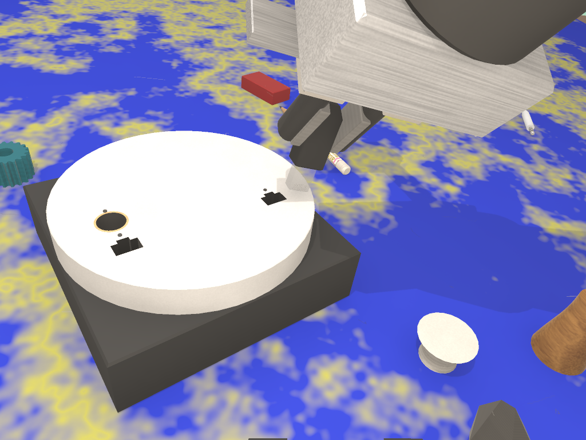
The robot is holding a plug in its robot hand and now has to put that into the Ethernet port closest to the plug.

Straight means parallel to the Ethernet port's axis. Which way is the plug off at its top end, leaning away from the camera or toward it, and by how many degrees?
Away from the camera, 10.6°
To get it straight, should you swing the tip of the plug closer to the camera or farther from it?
farther
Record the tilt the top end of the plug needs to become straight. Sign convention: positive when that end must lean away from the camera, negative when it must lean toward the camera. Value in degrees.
-10.6°
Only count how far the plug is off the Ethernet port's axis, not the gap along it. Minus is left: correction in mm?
-11.3 mm
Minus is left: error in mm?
11.3 mm
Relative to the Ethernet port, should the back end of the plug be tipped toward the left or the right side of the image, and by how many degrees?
Toward the left side, 11.8 degrees
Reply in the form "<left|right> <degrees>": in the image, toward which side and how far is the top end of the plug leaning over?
right 11.8
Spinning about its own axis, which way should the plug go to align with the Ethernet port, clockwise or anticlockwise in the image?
It should go anticlockwise.
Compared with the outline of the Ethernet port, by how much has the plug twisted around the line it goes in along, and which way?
Clockwise, 18.5°.
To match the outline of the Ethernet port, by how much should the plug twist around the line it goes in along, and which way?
Anticlockwise, 18.5°.
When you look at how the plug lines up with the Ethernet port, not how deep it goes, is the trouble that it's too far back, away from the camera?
Yes
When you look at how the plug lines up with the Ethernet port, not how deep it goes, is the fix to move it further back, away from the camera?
No
